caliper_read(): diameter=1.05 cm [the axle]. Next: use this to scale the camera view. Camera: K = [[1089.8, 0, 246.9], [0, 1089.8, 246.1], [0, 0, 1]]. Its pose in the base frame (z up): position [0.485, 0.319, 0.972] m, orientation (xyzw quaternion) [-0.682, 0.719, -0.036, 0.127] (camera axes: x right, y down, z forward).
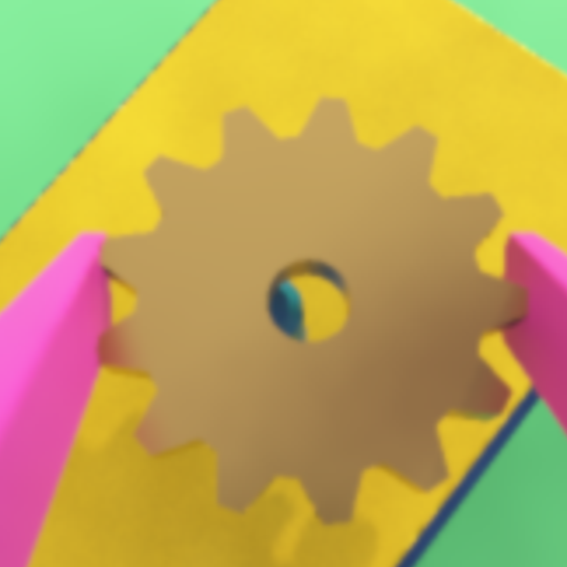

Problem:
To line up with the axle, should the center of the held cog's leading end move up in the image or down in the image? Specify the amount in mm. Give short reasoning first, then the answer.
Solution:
Leading end at [307, 313], axle at [265, 306]
Gap along the axis ≈ 2.2 mm
Pushed straight on, it lands at [307, 317]
Its miss has a component of 12.3 px down in the image
Scale that way ≈ 6.97 px/mm
Offset = 12.3 / 6.97 = 1.8 mm
So: Up, 1.8 mm

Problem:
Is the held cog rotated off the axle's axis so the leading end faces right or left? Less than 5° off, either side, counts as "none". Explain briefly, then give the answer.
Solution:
Leading end at [307, 313]
10 mm back along its center line: [309, 299]
If it were straight, that would be at [305, 295]
The difference has a component of 3.1 px right
At about 7.8 px/mm, that's 3.1 / 7.8 = 0.4 mm
Its back end leans asin(0.4 / 10) = 2° that way, so its leading end points left
So: none

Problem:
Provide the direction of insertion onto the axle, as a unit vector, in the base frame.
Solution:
[-0.07, 0.06, -1.00]

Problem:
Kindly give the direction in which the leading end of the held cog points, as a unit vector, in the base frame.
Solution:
[-0.01, 0.10, -0.99]

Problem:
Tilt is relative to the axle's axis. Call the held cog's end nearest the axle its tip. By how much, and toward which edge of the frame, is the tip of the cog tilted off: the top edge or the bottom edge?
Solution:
4° toward the top edge

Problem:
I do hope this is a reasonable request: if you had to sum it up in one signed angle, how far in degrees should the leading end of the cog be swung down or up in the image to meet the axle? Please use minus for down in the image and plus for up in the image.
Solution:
-4°
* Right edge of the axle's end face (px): [289, 305]
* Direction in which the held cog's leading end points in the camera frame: [0.03, 0.24, 0.97]
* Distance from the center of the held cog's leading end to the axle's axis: 6.1 mm
